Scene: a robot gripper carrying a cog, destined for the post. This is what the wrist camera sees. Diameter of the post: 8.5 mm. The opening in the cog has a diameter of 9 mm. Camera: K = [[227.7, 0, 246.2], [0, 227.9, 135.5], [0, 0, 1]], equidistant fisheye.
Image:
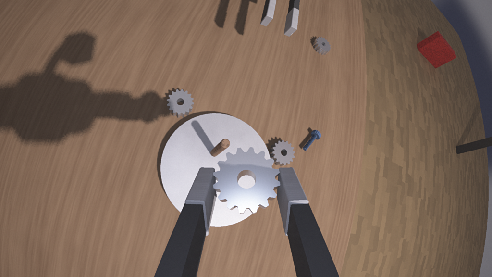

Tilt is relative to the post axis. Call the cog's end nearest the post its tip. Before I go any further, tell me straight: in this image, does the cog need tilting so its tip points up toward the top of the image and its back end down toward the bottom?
Yes
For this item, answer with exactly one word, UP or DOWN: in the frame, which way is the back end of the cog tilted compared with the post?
UP
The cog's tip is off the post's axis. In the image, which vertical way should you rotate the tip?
Up
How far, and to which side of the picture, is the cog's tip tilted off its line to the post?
18° to the right
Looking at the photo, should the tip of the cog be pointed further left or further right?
It should be pointed further left.
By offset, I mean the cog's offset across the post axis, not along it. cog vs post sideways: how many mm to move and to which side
7.1 mm, right
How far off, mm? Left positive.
7.1 mm
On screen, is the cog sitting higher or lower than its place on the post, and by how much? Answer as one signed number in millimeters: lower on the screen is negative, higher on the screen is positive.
-38.3 mm
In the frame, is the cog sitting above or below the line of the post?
Below
